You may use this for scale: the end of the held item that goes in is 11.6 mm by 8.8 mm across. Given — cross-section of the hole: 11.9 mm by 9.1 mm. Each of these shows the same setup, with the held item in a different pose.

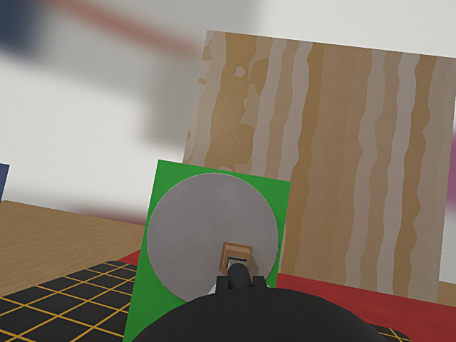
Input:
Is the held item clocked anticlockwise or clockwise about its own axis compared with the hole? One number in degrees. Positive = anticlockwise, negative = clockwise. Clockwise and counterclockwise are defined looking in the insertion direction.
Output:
0
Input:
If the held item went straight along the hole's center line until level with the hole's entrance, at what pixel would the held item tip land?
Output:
(236, 263)
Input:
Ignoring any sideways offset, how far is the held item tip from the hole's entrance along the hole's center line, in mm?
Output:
Hard to tell when looking along the axis: roughly 0 to 14 mm. A side view would settle it.

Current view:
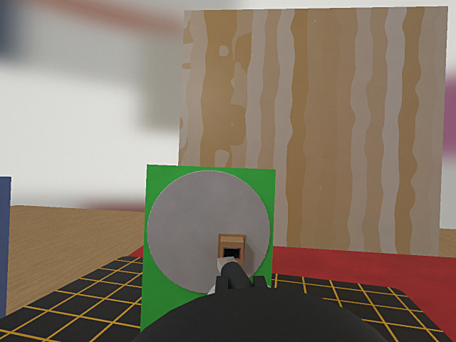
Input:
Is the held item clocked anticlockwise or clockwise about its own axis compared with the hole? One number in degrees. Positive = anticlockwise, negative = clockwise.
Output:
2
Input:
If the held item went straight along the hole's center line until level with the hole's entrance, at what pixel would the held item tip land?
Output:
(225, 253)
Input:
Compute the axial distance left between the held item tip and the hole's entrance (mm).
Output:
19.0

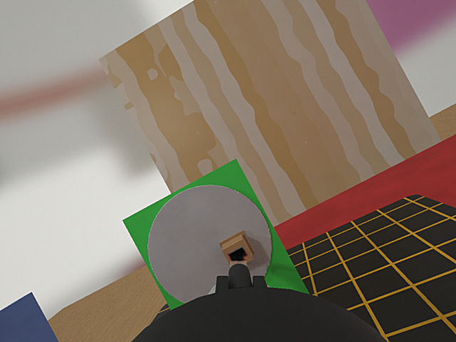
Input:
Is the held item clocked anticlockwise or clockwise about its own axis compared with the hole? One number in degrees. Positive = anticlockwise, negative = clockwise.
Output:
-28
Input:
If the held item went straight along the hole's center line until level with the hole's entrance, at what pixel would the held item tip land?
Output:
(237, 257)
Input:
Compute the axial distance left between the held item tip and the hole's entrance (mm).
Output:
16.9

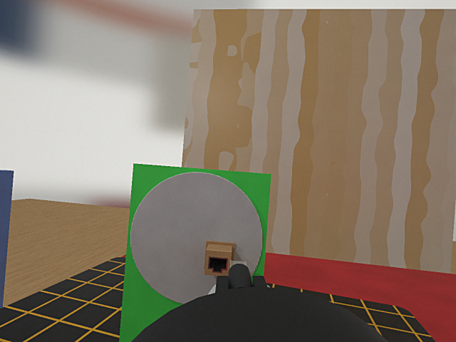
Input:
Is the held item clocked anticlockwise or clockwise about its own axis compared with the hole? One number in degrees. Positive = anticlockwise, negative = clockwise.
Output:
1
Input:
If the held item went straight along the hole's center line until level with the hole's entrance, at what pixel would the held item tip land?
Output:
(238, 265)
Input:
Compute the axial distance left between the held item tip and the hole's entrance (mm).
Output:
0.4

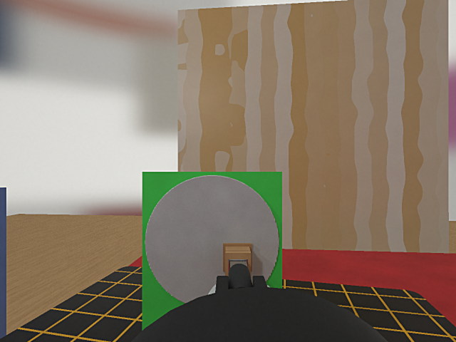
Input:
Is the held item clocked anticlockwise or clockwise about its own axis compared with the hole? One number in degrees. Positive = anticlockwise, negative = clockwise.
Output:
0
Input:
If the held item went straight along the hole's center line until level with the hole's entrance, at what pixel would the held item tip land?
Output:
(238, 265)
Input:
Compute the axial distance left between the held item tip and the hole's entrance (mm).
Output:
0.3

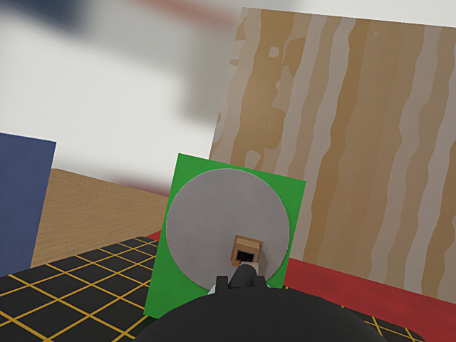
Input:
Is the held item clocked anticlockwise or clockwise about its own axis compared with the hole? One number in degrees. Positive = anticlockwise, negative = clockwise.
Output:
13
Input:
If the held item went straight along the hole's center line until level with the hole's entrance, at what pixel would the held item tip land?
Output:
(250, 260)
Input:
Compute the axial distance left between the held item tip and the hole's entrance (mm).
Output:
14.1

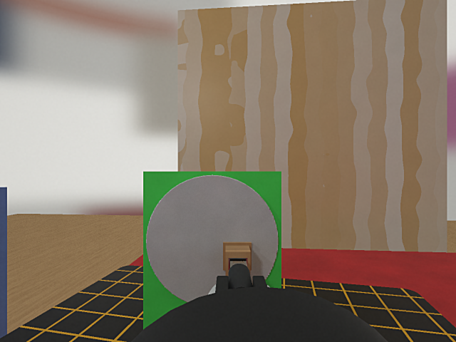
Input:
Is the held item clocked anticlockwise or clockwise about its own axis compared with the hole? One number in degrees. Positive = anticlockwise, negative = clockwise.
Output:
0
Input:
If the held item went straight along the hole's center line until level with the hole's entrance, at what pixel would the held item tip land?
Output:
(237, 263)
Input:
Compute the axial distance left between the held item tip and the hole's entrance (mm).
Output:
3.3

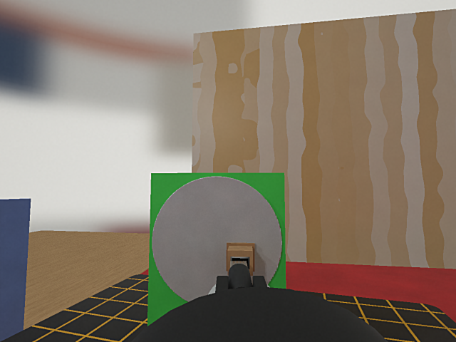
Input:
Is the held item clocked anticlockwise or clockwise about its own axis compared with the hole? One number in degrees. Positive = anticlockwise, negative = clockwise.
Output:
0
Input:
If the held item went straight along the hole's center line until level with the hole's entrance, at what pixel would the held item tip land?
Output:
(238, 264)
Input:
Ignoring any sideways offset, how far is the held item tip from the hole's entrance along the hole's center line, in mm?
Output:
Hard to tell from this far: roughly 0 to 15 mm. A closer look would help.
